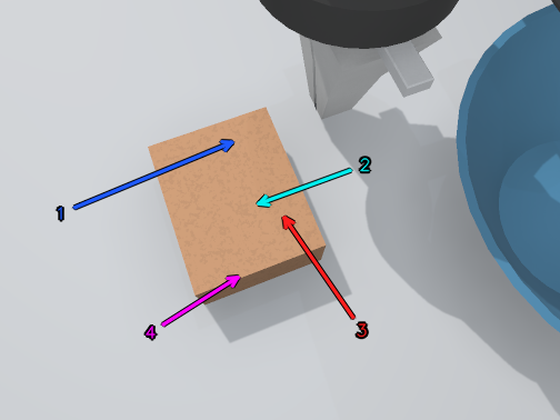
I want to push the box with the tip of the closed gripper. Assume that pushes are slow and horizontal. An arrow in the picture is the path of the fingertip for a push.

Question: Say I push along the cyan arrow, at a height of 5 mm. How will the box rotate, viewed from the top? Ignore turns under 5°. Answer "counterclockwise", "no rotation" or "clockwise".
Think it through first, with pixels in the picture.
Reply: The push goes from (350, 170) to (259, 203).
In the picture, it goes mostly left.
The center of mass is at (235, 204). Projected to the push's height, it's at (237, 210).
The push's line passes through the center of mass.
Pushing left, through the center of mass, slides it with almost no turn.
Answer: no rotation
